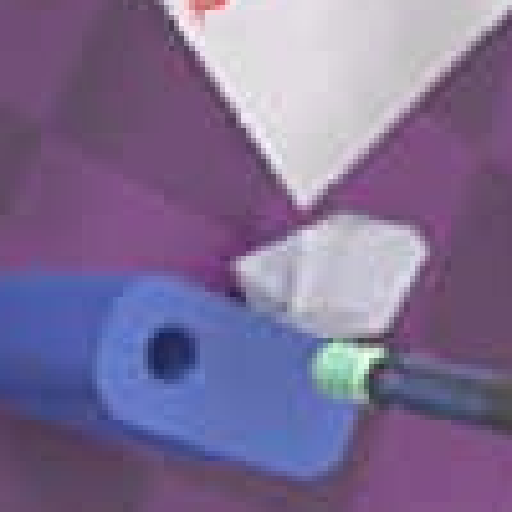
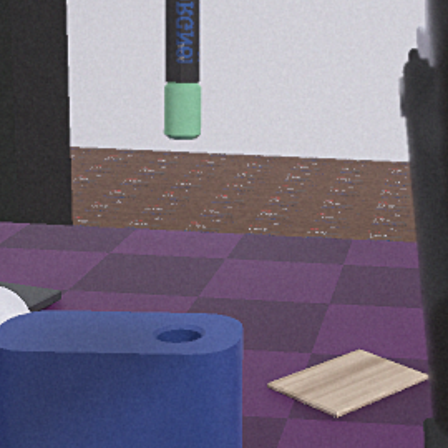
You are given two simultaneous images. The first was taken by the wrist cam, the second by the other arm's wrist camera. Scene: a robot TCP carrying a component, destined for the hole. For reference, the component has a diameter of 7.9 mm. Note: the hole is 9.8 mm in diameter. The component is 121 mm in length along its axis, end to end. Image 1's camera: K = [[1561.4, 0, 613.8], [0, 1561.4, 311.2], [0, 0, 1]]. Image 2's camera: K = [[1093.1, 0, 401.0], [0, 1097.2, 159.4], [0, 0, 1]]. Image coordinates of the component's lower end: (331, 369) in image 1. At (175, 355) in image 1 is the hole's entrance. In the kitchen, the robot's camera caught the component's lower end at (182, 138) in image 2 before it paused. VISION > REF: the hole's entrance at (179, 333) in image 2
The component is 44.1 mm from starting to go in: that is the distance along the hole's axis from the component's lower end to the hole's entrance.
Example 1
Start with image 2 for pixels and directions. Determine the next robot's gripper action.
Swing the component's rear end 4 deg to the near side, pivoting on its leading end. Shift the component 1.0 mm left. Then guide it straight in.
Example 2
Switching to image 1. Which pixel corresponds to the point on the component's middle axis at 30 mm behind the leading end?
(463, 395)
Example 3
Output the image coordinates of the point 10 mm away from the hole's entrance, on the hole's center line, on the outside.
(208, 358)
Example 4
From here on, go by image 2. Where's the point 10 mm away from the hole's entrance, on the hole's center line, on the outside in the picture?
(178, 290)
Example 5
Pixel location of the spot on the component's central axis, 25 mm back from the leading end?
(182, 20)
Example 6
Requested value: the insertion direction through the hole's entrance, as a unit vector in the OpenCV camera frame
[-0.03, 0.98, 0.20]
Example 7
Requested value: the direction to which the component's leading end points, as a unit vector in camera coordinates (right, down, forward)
[-0.03, 0.99, 0.13]
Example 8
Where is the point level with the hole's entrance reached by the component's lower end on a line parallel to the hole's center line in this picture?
(183, 333)
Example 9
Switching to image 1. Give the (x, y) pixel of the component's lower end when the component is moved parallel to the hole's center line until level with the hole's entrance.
(170, 354)
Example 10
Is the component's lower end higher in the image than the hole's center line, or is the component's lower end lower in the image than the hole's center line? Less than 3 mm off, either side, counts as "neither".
neither
